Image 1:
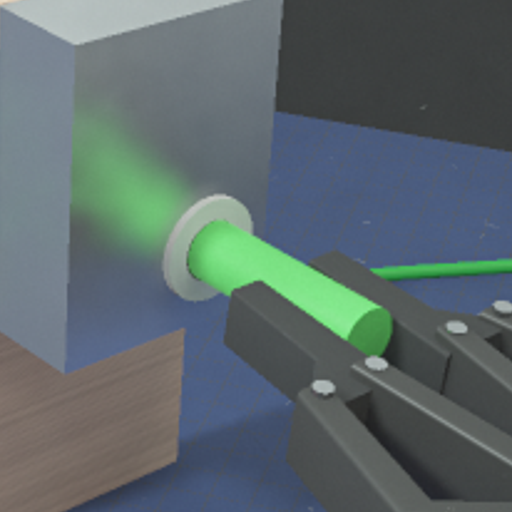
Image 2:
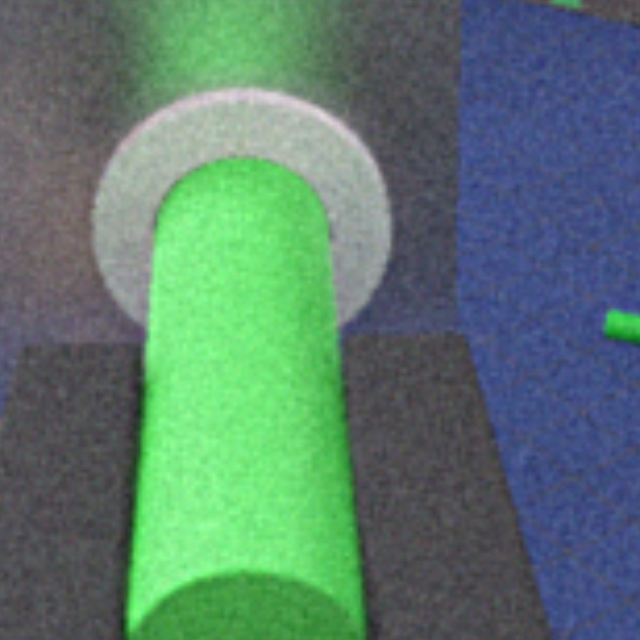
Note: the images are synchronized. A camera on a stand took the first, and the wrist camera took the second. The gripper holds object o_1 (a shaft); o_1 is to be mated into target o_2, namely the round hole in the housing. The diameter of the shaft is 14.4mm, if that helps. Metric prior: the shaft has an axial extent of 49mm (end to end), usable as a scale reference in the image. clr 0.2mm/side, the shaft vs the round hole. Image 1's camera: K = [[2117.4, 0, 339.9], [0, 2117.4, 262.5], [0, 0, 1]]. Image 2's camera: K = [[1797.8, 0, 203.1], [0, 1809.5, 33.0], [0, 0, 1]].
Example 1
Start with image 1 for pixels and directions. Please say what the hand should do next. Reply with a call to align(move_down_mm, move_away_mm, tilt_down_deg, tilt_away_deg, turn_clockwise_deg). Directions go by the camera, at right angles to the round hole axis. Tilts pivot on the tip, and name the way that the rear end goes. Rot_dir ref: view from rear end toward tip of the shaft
align(0.2, 0.1, 0, 0, 0)
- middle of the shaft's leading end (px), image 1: [212, 249]
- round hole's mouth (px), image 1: [211, 250]
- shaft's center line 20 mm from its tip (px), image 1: [273, 284]
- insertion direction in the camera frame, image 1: [-0.70, -0.39, 0.60]
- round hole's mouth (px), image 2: [241, 235]
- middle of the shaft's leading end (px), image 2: [242, 233]
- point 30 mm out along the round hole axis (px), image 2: [243, 461]
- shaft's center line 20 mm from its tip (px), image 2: [243, 374]
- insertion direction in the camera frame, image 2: [0.01, -0.42, 0.91]
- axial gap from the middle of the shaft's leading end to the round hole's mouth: 0.2 mm
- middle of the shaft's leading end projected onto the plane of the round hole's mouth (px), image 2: [242, 233]
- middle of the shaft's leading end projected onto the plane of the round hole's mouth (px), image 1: [211, 249]
